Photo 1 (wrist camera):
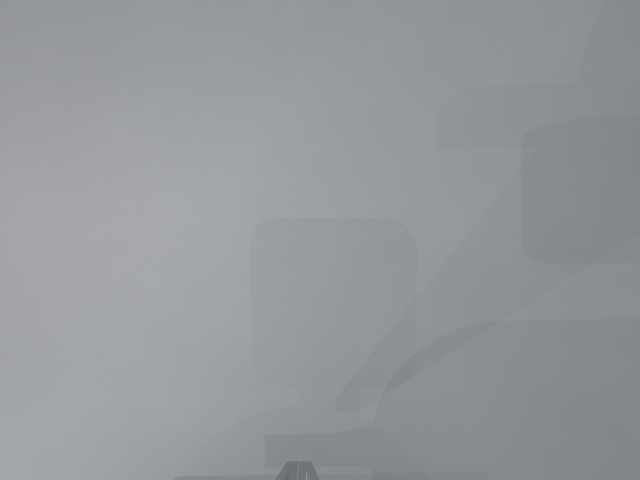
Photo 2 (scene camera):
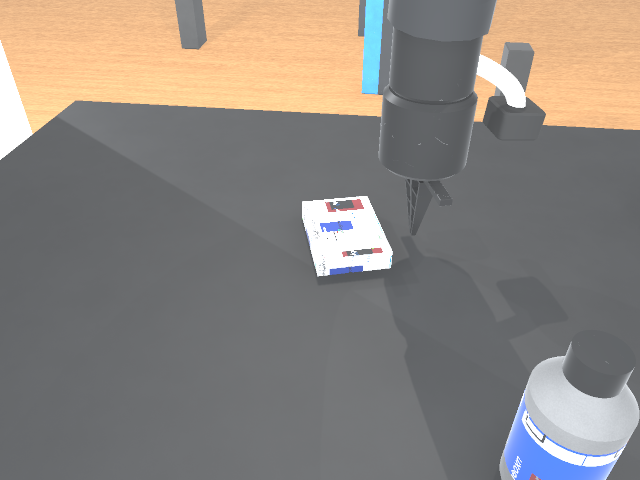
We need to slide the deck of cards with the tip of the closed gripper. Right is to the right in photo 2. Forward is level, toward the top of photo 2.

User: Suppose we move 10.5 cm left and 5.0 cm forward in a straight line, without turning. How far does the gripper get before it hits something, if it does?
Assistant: About 3.3 cm
